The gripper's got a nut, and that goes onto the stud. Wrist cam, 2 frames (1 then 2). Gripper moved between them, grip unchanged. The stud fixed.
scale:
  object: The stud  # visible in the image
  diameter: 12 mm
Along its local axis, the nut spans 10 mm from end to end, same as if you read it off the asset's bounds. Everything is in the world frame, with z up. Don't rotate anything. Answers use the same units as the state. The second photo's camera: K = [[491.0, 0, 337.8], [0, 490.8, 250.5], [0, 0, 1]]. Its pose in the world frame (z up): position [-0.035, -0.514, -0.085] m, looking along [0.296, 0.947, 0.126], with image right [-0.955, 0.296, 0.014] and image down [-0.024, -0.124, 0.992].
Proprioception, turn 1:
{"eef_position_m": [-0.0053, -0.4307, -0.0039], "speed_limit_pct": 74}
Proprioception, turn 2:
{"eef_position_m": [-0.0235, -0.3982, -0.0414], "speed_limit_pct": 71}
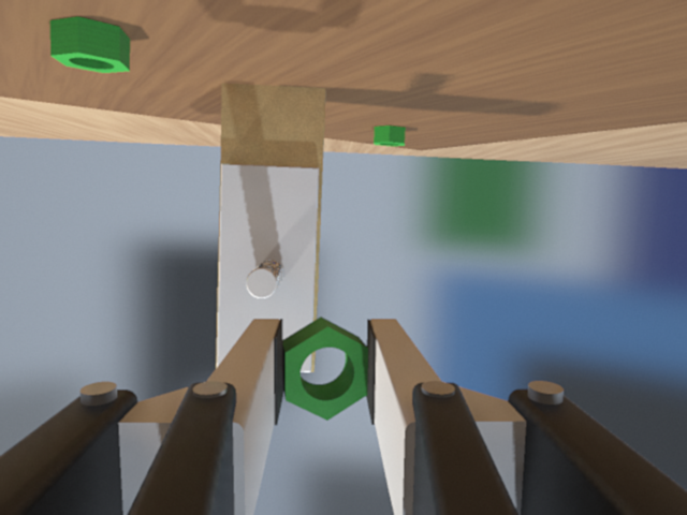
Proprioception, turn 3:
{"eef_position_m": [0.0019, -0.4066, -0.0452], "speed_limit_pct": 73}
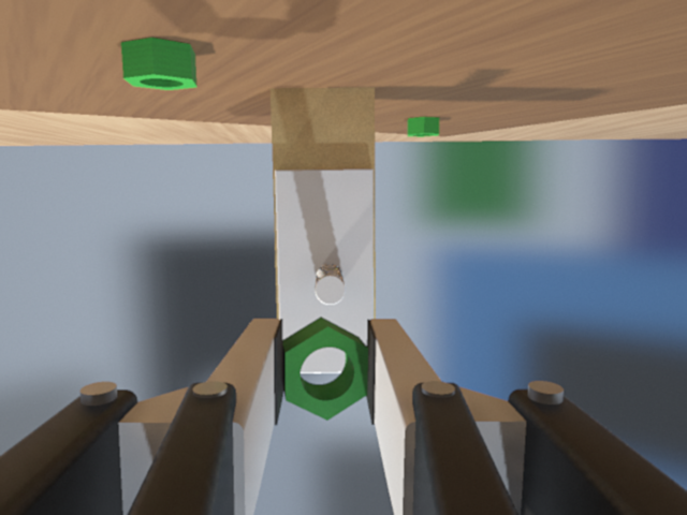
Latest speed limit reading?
73%
